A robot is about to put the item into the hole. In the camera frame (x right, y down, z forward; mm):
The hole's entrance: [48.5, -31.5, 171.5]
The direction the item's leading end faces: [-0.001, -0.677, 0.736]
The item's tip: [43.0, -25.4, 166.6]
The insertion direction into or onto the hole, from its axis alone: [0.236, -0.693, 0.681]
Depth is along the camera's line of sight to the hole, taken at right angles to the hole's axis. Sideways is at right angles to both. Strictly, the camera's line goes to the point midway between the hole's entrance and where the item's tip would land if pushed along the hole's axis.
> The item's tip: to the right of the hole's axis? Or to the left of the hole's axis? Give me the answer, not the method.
Left
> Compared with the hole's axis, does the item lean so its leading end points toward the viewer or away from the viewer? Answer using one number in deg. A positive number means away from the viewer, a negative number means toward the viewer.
1
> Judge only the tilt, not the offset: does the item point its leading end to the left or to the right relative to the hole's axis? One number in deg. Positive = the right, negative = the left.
-14
